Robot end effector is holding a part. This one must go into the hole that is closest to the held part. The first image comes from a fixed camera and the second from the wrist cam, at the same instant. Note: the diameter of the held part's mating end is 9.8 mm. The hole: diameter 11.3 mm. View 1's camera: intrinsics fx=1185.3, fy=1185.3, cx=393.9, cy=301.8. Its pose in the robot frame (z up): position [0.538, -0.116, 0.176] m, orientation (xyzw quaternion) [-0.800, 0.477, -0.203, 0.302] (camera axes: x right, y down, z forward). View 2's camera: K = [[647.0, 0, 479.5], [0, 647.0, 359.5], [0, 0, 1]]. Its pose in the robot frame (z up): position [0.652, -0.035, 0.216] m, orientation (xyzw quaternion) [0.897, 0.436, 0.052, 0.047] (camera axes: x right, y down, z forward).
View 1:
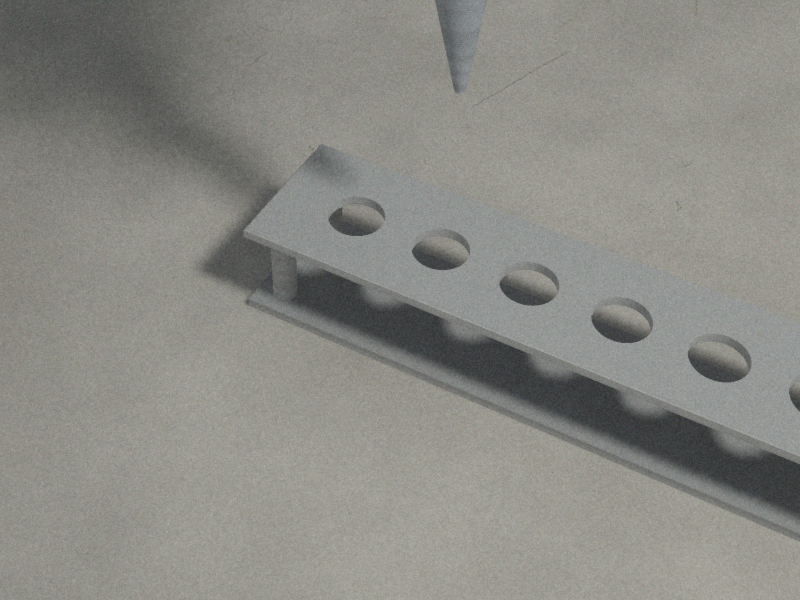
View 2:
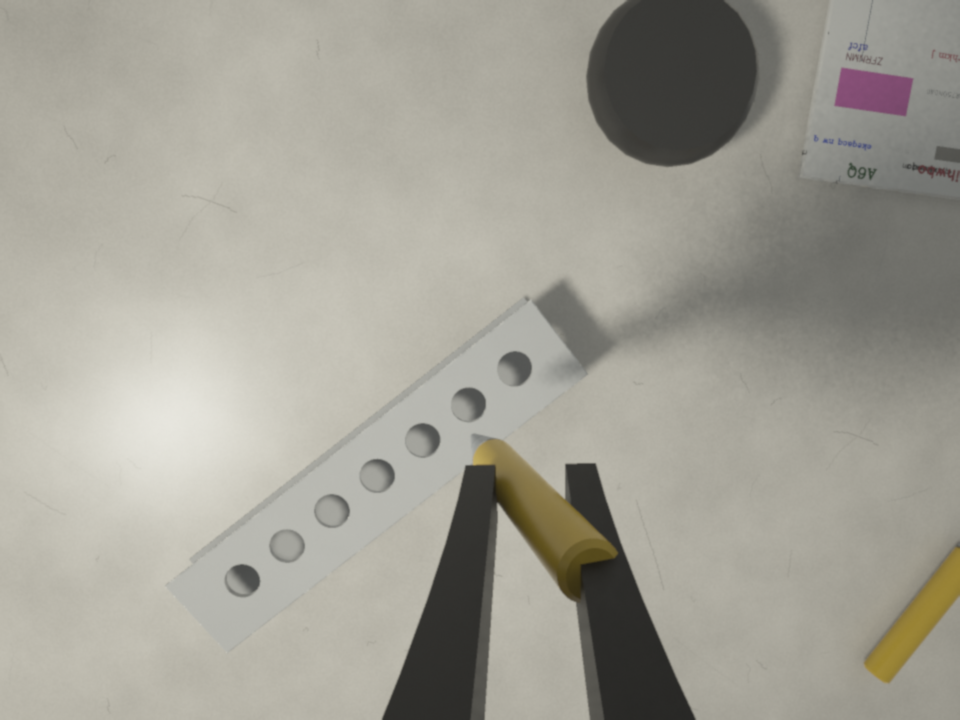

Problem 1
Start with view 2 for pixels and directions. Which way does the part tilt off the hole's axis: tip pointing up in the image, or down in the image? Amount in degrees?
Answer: Up, 1°

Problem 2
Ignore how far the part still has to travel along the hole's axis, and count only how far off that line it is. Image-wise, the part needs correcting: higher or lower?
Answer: Higher

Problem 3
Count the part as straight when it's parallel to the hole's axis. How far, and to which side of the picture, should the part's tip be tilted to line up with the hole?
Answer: 10° to the right
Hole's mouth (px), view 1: (440, 249)
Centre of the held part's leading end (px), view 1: (460, 90)
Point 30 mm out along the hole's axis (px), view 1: (452, 125)
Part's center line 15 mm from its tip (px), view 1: (460, 7)
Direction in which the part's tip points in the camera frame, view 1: [0.03, 0.79, 0.61]
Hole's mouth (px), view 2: (468, 404)
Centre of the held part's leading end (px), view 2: (474, 436)
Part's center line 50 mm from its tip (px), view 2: (533, 506)
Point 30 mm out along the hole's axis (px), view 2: (472, 427)
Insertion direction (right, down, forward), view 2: [-0.05, -0.13, 0.99]
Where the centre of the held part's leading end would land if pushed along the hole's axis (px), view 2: (468, 407)
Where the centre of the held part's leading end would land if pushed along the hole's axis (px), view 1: (445, 247)

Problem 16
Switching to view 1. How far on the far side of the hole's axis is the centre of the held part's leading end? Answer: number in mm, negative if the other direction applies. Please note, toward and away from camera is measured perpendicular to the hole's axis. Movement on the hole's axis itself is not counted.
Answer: 0.5

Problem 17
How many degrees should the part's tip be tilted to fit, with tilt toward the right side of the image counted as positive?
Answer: -4°

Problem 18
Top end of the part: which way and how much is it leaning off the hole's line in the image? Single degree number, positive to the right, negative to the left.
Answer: -4°
